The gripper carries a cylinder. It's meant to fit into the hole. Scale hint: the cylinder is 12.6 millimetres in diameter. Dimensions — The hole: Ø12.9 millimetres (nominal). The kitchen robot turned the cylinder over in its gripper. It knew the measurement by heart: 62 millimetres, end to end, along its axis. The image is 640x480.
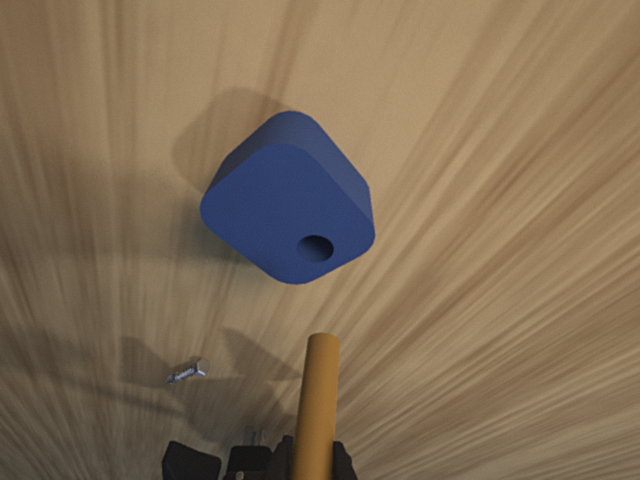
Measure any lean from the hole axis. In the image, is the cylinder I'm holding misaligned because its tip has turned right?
Yes
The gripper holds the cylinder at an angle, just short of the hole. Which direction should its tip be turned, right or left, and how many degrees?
Left, 3 degrees
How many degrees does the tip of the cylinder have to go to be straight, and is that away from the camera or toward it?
2°, away from the camera
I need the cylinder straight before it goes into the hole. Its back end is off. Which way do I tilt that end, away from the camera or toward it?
Toward the camera.
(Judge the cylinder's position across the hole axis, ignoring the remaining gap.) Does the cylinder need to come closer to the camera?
Yes.
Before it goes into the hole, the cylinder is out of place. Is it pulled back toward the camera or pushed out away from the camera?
Pushed out
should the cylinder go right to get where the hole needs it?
no
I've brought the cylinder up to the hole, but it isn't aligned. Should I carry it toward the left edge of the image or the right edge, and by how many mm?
The left edge, 5.0 mm
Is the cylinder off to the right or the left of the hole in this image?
The right
